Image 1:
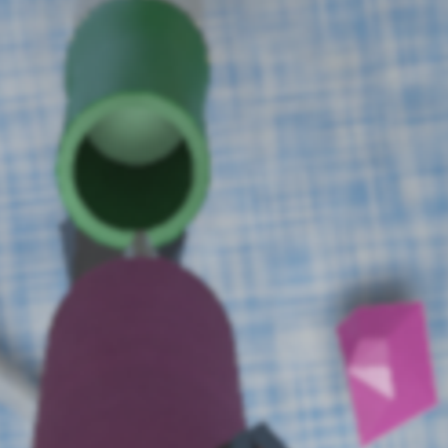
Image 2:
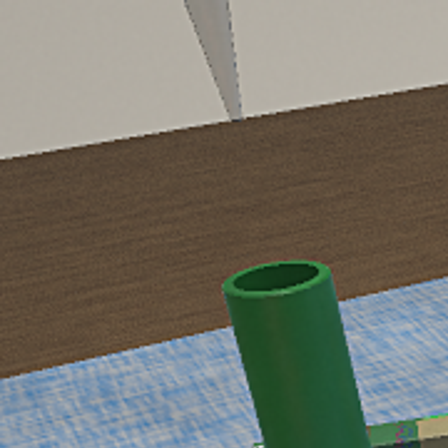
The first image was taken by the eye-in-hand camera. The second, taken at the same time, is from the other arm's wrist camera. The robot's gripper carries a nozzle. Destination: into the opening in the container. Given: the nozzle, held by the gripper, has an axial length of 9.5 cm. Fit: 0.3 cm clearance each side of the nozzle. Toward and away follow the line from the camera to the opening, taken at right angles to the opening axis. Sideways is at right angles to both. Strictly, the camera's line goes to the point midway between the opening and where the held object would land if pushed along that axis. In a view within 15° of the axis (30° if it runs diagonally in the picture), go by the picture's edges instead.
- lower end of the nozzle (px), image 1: (140,241)
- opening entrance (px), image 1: (133,170)
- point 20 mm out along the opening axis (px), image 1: (131,214)
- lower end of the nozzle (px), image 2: (236,121)
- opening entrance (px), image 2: (276,277)
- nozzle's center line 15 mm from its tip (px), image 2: (216,39)
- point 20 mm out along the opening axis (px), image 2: (251,179)
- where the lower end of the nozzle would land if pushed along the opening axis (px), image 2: (275,275)
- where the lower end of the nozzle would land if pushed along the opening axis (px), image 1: (142,170)
